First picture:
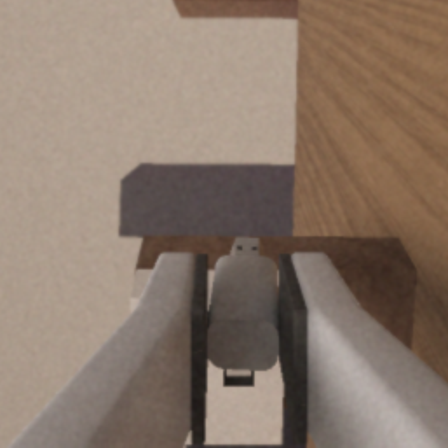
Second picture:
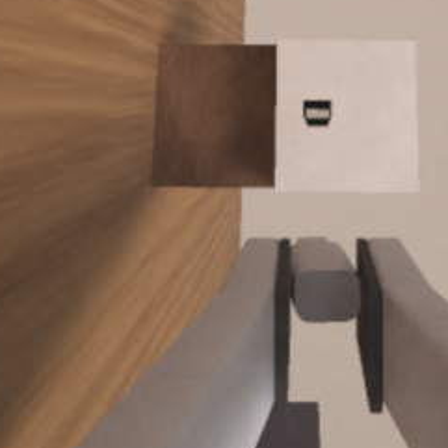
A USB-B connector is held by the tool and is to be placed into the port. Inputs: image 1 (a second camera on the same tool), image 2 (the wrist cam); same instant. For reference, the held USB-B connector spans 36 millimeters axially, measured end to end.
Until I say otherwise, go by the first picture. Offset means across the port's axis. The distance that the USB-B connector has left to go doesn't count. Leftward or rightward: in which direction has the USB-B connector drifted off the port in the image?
Rightward

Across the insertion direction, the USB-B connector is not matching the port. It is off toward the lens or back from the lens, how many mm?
Toward the lens, 36.8 mm.

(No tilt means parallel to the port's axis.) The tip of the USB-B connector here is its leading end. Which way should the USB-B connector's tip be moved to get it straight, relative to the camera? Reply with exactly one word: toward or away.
toward

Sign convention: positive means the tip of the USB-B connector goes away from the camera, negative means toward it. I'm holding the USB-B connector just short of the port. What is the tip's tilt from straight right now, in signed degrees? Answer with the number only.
3

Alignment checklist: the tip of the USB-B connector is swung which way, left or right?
right
